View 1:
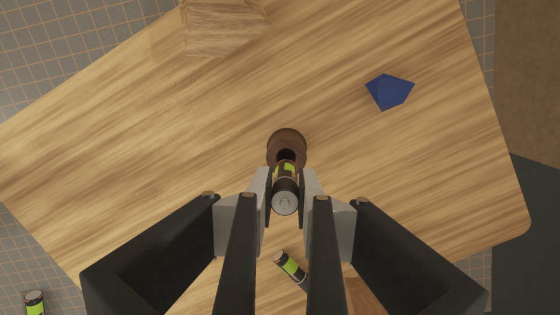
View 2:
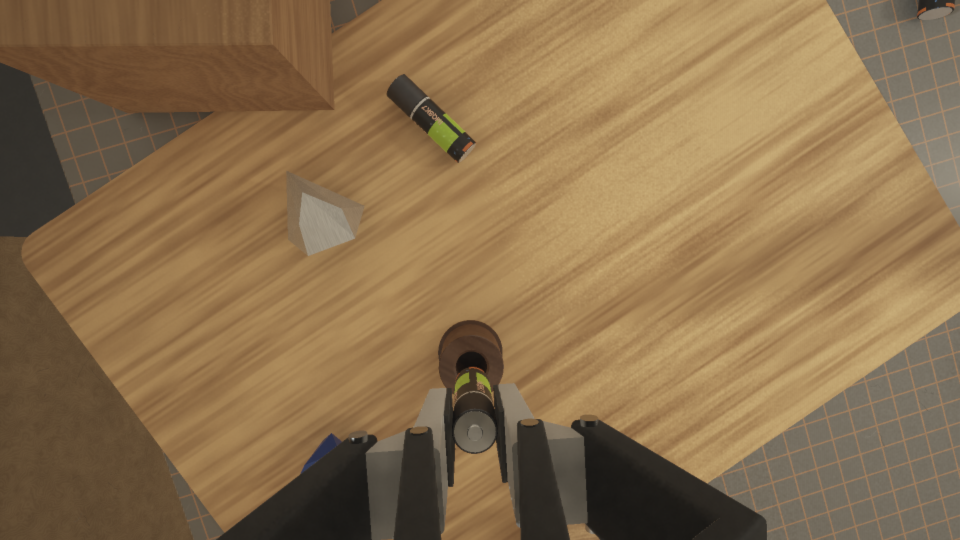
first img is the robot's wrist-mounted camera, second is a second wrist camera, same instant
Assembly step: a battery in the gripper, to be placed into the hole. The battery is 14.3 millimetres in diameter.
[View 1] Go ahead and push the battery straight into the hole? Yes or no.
Yes. It's lined up and straight, so guide it straight in.
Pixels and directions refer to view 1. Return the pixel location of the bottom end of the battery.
(286, 169)
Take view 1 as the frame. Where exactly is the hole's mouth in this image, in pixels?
(286, 158)
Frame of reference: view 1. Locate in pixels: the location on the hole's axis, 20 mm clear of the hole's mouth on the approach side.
(286, 166)
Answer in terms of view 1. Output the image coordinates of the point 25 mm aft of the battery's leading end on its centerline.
(285, 183)
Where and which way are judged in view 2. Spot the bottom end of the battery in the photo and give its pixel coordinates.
(472, 383)
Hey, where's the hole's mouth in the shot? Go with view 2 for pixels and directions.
(471, 367)
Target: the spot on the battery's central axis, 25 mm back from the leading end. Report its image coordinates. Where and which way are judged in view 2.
(473, 404)
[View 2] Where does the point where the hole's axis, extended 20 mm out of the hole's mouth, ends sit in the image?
(472, 379)
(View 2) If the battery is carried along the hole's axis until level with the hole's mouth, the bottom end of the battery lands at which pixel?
(471, 367)
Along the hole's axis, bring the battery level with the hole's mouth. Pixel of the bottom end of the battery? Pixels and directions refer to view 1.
(286, 158)
